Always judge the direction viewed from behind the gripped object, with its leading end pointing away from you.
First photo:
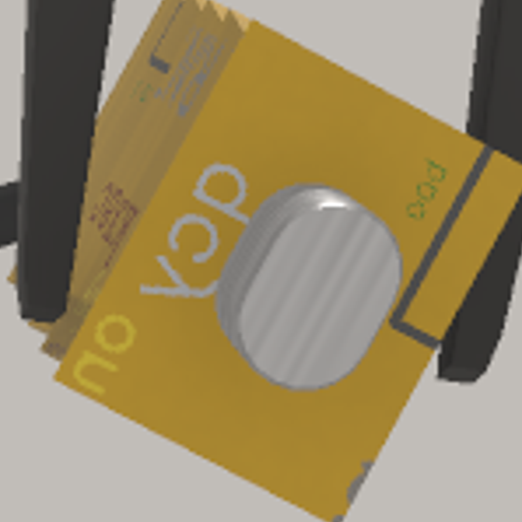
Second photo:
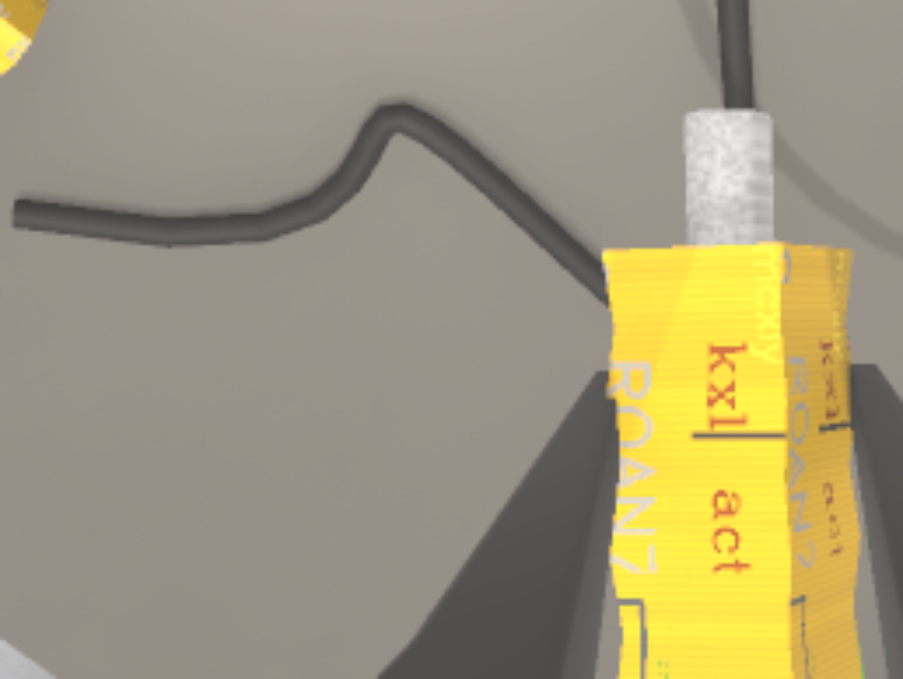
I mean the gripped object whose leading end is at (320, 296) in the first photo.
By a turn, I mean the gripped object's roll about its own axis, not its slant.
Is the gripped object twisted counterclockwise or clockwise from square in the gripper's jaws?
counterclockwise
